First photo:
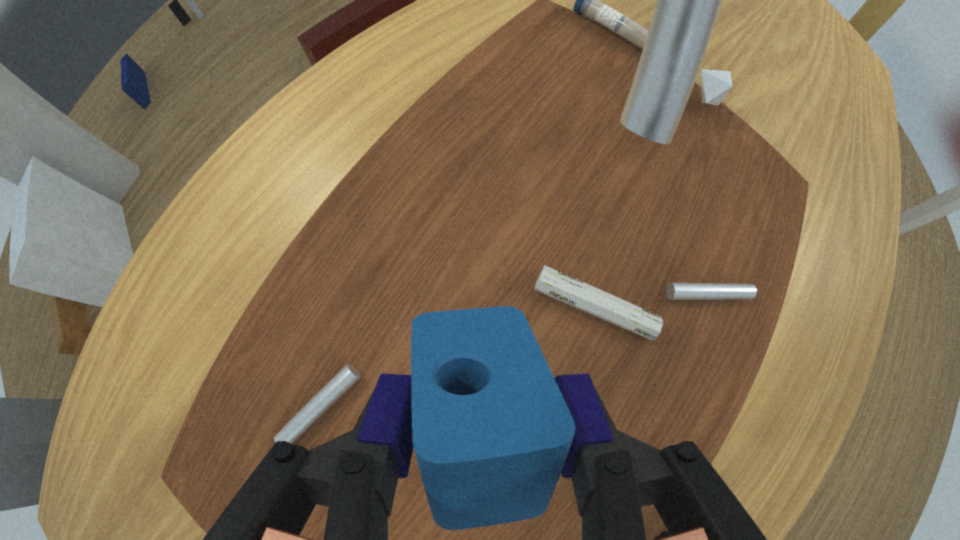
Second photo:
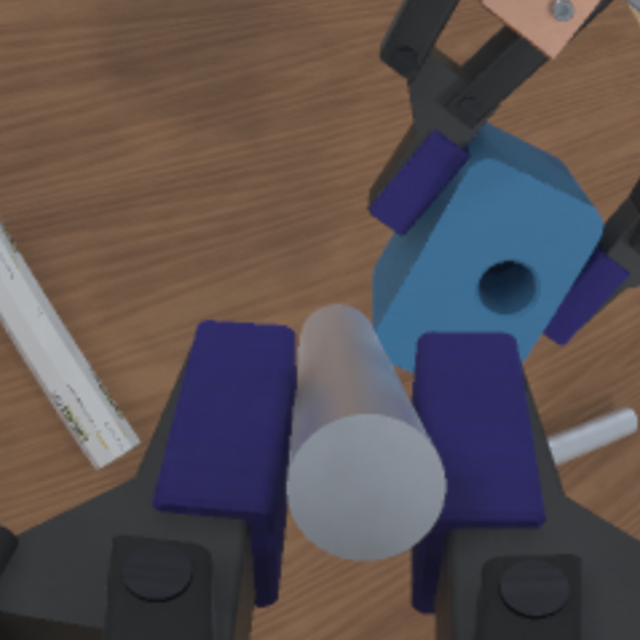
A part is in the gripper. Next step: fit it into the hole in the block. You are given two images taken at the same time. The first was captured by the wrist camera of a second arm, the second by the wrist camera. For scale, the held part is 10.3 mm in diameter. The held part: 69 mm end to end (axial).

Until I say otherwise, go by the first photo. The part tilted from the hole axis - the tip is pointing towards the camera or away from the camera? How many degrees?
15° away
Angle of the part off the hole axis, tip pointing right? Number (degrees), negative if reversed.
-12
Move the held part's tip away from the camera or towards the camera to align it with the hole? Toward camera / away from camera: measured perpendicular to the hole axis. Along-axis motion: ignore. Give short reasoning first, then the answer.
The first photo: tip at [645, 130], hole at [462, 372]
The second photo: tip at [337, 341], hole at [507, 289]
Let g be the gap along the axis, d the offset away from the first photo's camera, and s the offset to the right in the first photo
s ≈ 31.1 mm
In the first photo it looks 39.0 mm out along the axis: 0.72 g + 0.67 d - 0.2 s = 39.0
In the second photo it looks -24.2 mm across the axis (right is positive): -0.93 d - 0.36 s = -24.2
Solving: g = 49.8 mm, d = 14.0 mm
=> towards
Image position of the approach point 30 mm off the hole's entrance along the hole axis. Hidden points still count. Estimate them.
[459, 241]
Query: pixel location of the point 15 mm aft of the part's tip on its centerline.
[672, 56]
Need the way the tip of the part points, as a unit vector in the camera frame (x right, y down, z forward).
[-0.15, 0.72, 0.68]
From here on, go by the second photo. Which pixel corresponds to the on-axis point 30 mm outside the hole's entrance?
[531, 362]
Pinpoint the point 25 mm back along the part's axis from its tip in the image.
[343, 373]
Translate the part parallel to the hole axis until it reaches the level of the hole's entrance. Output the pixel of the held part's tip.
[347, 220]
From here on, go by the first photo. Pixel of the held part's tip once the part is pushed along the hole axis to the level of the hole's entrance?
[605, 349]
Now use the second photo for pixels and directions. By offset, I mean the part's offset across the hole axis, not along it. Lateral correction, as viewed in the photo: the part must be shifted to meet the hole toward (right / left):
Right
